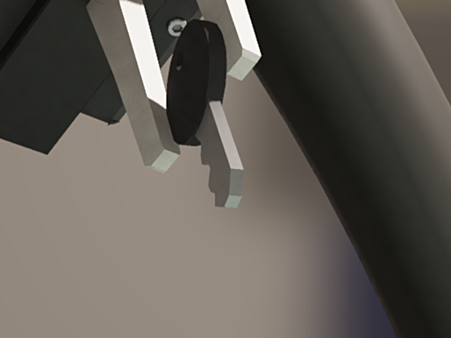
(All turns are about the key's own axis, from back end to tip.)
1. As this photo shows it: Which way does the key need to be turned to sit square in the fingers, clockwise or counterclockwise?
clockwise
